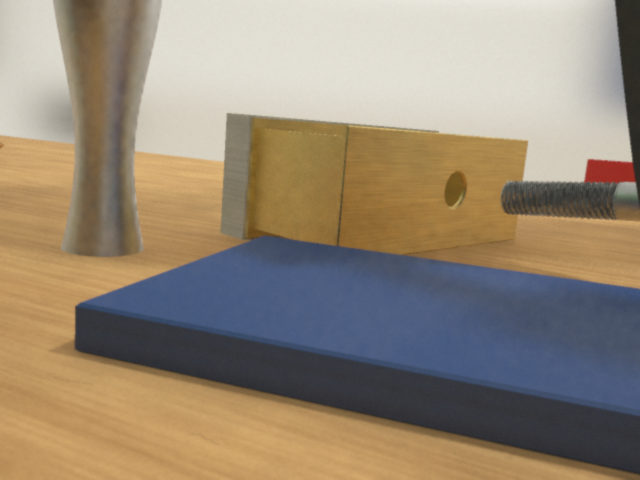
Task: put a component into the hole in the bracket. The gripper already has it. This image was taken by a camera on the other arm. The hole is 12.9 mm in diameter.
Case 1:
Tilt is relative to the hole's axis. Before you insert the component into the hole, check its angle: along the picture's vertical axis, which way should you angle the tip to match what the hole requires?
Up
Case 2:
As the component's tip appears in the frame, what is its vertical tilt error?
Tip tilted down
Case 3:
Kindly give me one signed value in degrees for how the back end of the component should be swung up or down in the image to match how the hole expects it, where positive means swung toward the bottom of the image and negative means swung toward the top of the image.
+6.2°
